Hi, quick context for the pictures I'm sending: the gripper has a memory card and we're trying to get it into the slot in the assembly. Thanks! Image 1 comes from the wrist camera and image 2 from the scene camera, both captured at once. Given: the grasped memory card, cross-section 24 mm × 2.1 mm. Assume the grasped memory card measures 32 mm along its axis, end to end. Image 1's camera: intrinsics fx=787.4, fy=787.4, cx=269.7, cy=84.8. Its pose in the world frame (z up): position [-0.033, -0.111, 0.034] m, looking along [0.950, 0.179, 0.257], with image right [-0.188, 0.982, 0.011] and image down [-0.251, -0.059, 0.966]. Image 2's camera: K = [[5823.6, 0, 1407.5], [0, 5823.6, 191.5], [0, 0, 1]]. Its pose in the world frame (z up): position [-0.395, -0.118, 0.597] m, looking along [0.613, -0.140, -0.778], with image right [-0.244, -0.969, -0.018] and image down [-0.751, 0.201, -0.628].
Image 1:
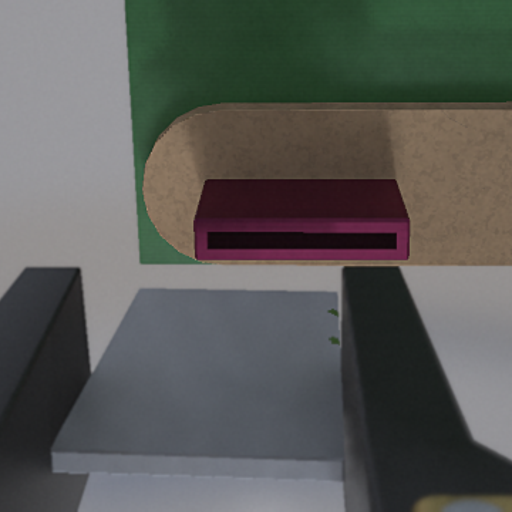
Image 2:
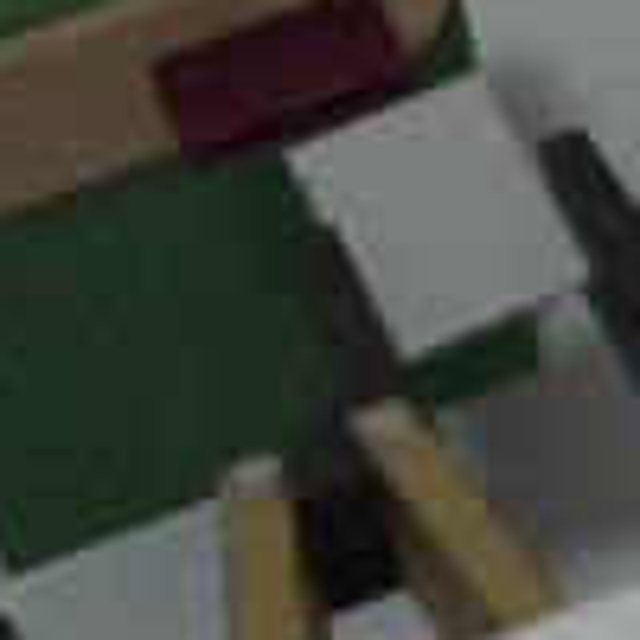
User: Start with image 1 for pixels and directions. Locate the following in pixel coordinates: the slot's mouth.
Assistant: (301, 240)

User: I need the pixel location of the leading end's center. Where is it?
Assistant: (238, 297)

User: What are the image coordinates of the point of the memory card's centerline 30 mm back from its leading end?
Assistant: (199, 451)

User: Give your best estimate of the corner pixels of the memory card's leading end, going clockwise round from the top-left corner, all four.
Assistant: (139, 287), (337, 290), (337, 307), (140, 303)

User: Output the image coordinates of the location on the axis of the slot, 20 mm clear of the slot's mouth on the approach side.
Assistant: (304, 327)

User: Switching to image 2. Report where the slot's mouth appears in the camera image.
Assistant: (303, 116)

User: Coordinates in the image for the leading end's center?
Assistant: (382, 115)

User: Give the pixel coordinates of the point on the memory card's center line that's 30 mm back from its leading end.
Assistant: (488, 308)

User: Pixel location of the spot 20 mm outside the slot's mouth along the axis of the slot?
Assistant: (362, 236)

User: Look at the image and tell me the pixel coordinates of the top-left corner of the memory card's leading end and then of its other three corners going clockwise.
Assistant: (284, 150), (477, 70), (479, 80), (287, 160)

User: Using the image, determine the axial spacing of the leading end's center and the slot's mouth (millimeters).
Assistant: 7.4 mm

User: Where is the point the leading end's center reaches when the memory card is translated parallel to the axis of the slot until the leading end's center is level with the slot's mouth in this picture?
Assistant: (360, 72)

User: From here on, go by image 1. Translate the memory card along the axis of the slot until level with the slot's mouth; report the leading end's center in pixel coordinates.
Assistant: (241, 267)

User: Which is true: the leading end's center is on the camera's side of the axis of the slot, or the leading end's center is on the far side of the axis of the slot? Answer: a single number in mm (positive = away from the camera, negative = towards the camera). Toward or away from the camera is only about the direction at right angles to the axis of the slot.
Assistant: 4.3

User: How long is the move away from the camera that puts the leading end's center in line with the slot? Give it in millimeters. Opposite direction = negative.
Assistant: -4.3

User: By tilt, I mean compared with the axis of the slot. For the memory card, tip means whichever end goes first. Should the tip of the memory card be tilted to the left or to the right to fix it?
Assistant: The tip should be tilted to the left.

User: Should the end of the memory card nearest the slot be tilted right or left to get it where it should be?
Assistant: left

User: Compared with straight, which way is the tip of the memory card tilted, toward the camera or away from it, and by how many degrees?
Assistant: Away from the camera, 5°

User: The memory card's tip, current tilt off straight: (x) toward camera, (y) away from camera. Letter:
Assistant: y

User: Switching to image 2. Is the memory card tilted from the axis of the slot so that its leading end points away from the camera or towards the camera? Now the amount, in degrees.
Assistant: towards, 6 degrees

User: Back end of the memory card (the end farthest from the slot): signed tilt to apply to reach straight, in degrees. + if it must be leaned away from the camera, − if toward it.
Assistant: -6°

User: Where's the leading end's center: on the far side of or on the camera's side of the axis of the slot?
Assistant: camera's side

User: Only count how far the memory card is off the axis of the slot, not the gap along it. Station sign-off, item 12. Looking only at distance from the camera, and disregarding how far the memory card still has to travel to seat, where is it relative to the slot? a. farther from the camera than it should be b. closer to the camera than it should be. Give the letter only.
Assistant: b
